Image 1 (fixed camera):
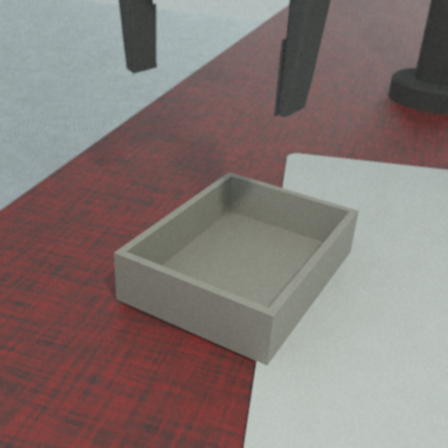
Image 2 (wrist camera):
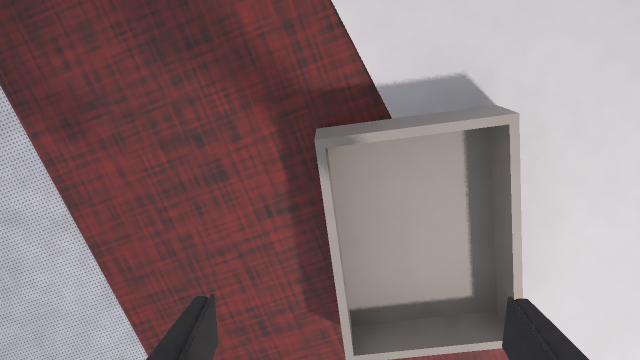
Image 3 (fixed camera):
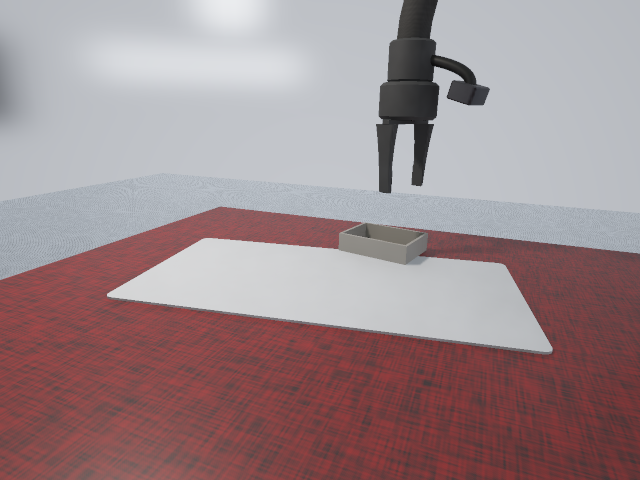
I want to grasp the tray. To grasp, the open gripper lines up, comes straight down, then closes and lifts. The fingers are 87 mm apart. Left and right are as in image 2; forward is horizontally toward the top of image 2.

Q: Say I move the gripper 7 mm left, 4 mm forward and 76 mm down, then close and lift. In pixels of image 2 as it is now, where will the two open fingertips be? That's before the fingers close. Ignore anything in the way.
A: (239, 218) and (429, 219)

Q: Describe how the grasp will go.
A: It's held firmly, and lifts cleanly.

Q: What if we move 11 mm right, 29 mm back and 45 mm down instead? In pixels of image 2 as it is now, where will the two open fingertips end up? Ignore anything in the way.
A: (273, 318) and (485, 320)

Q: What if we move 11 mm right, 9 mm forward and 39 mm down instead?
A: (267, 240) and (497, 241)

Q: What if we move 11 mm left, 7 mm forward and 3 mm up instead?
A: (175, 303) and (471, 305)

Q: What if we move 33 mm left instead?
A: (111, 317) and (395, 320)

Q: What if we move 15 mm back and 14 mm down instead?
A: (229, 336) and (484, 338)
